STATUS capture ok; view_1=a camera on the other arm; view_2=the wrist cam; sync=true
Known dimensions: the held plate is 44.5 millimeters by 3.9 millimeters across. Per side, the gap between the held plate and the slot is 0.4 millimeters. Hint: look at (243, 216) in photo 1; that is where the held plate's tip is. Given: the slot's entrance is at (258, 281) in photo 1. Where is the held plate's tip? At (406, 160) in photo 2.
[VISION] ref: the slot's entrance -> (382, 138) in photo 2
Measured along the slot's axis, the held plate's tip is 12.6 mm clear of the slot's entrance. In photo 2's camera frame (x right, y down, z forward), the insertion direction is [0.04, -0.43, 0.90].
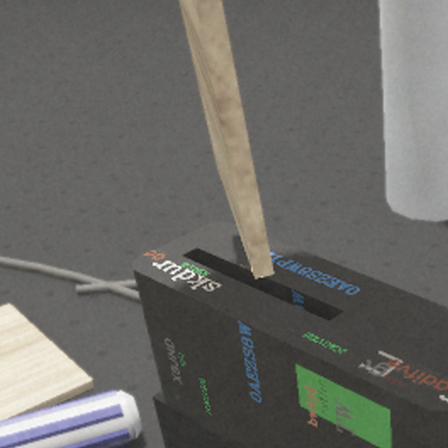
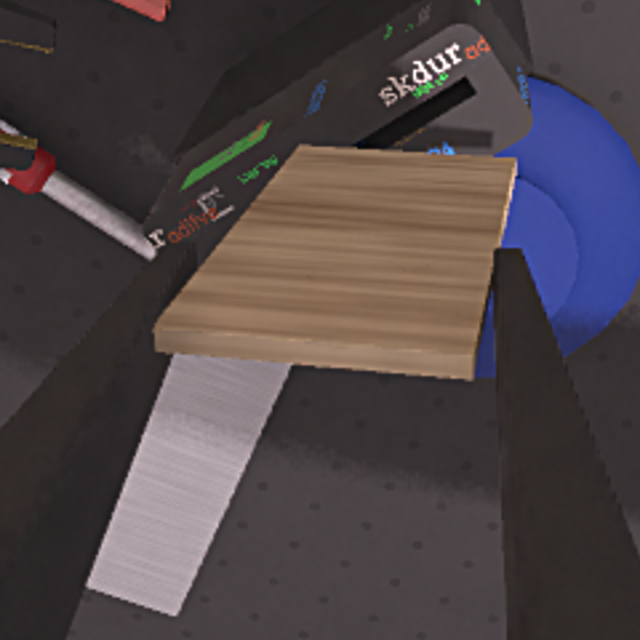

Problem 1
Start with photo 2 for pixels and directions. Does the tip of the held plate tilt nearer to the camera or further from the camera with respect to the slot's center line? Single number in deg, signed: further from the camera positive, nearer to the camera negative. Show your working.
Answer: Tip at (406, 160)
50 mm back along its center line: (354, 263)
If it were straight, that would be at (391, 285)
The difference has a component of 15.1 px nearer to the camera
At about 5.4 px/mm, that's 15.1 / 5.4 = 2.8 mm
Its tail end leans asin(2.8 / 50) = 3° that way, so its tip points further from the camera
Answer: +3
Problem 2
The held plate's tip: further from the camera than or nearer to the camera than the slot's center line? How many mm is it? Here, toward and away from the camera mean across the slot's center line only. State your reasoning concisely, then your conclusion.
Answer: Photo 2: tip at (406, 160), slot at (382, 138)
Photo 1: tip at (243, 216), slot at (258, 281)
Let g be the gap along the axis, d the offset away from photo 2's camera, and s the offset to the right in photo 2
s ≈ 5.5 mm
In photo 2 it looks 3.4 mm out along the axis: 0.39 g + 0.92 d - 0.03 s = 3.4
In photo 1 it looks 13.7 mm out along the axis: 0.87 g - 0.01 d + 0.49 s = 13.7
Solving: g = 12.6 mm, d = -1.5 mm
Answer: nearer, 1.5 mm
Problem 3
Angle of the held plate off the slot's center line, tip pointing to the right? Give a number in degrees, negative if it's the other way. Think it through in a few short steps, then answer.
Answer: Tip at (406, 160)
50 mm back along its center line: (354, 263)
If it were straight, that would be at (391, 285)
The difference has a component of 39.8 px to the left
At about 6.23 px/mm, that's 39.8 / 6.23 = 6.4 mm
Its tail end leans asin(6.4 / 50) = 7° that way, so its tip points to the right
Answer: +7
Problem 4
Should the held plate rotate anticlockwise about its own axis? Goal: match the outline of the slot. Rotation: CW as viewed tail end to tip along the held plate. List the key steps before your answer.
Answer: Across its tip, its midline runs from (300, 153) to (515, 166)
Matched to the slot, that would run from (319, 210) to (499, 106)
So it's rolled about 34° clockwise
Answer: yes
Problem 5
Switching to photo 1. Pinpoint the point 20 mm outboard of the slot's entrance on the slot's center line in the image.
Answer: (246, 194)
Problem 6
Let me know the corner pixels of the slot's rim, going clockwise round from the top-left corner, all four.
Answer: (181, 255), (197, 247), (344, 311), (329, 321)
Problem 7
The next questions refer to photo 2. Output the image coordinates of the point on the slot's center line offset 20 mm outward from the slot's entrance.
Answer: (375, 177)
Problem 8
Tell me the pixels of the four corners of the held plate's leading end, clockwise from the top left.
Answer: (299, 145), (516, 157), (515, 175), (300, 162)
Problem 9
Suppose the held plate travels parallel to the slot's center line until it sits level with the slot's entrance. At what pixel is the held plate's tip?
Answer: (409, 136)
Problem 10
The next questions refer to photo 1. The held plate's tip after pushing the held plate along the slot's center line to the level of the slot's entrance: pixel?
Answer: (250, 270)
